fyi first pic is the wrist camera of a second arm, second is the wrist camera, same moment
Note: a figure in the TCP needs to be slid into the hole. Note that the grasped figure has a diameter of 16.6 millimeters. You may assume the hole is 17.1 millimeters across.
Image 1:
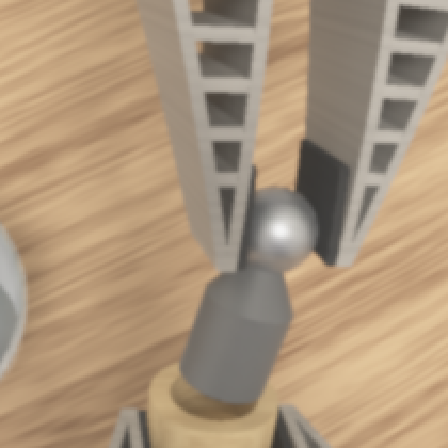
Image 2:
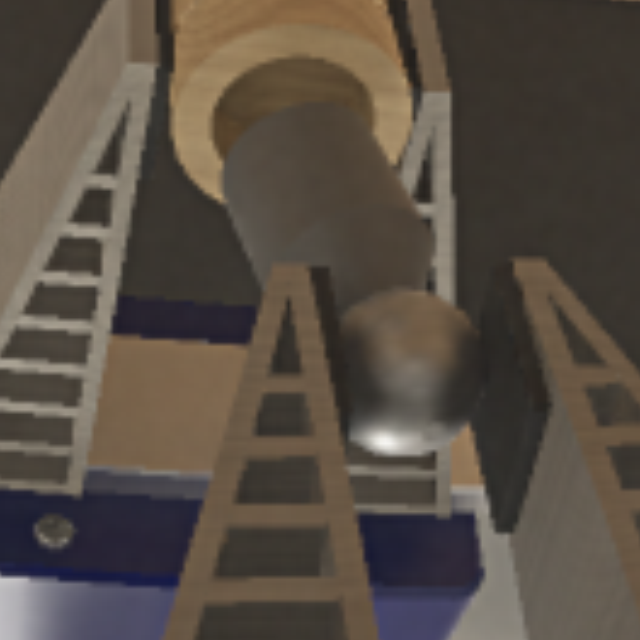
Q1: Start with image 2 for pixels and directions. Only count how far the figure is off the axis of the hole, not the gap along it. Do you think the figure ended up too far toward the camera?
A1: No
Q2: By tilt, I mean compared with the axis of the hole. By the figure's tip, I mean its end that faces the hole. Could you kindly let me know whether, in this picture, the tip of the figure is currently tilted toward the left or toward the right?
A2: The tip is tilted toward the left.
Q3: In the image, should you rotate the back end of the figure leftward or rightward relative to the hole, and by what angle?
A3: Leftward, 12.1°
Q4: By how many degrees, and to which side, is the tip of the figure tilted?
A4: 12.1° to the left
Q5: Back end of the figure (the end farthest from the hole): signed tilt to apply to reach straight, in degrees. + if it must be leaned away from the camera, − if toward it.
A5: -2.5°
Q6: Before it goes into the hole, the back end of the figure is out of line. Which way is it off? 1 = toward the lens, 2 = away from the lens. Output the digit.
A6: 2
